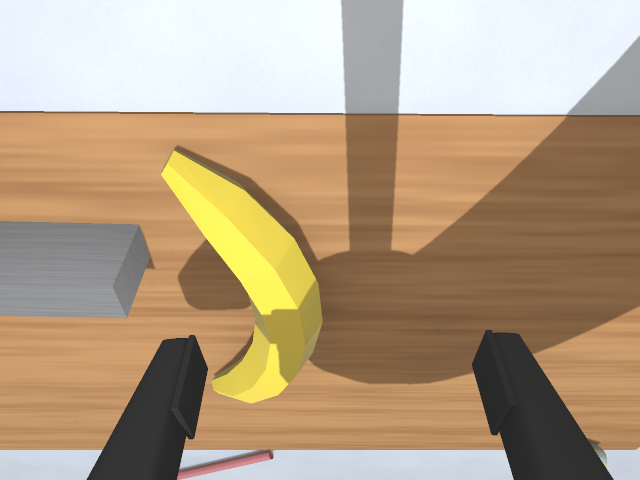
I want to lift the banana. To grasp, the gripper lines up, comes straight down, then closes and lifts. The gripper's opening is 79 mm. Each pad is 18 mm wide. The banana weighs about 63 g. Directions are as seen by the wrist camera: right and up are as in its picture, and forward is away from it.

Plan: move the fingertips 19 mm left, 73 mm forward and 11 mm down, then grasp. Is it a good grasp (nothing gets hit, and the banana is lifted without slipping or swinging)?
Yes.

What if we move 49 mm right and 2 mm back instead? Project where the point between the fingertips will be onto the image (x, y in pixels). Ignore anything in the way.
(513, 350)

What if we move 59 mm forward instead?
(333, 314)

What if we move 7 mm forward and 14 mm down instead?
(338, 389)

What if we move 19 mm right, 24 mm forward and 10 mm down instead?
(392, 360)

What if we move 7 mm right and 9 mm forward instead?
(359, 342)

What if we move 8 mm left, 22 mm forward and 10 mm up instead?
(312, 304)

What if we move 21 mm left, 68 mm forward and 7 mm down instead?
(285, 326)

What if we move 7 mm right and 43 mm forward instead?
(351, 321)
